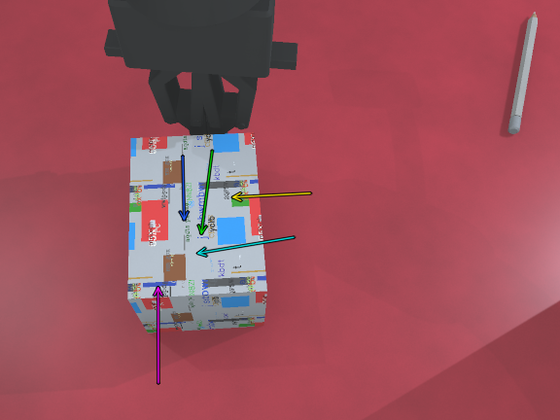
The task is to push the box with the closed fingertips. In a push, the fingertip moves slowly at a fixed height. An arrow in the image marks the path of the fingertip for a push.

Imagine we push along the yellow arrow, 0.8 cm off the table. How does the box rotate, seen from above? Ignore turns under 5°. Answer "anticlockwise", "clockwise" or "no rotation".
anticlockwise
